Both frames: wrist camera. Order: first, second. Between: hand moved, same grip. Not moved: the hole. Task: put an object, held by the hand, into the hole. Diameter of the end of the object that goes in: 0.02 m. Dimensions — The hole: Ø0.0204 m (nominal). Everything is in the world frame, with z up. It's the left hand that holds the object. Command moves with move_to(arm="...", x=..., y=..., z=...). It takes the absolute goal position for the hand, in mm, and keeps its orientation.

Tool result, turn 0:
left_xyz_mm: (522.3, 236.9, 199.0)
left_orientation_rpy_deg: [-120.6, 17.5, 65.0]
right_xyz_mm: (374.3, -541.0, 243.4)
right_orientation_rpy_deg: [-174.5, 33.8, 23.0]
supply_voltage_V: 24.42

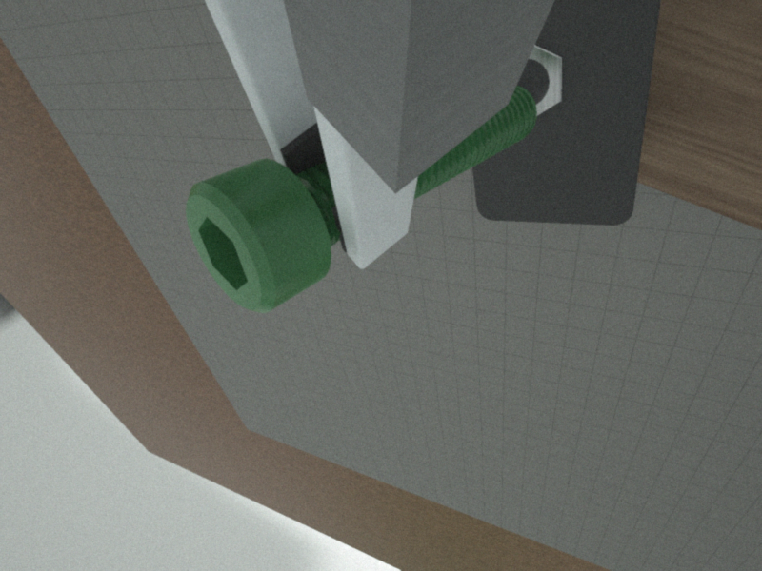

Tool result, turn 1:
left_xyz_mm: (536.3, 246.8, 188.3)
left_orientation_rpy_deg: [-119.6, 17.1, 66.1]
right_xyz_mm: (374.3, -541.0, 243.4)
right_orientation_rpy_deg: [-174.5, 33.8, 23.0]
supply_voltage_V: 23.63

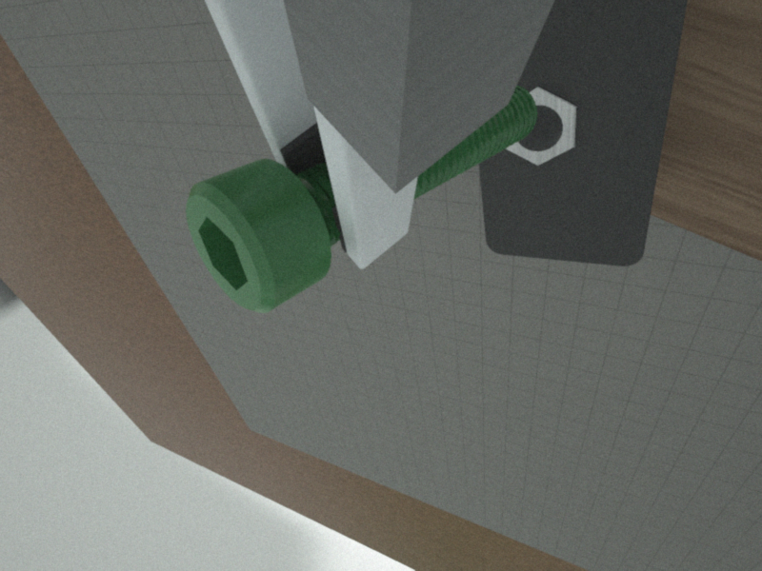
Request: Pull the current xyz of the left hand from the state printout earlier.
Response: (536.3, 246.8, 188.3)
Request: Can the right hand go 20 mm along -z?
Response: move_to(arm="right", x=374.3, y=-541.0, z=223.4)
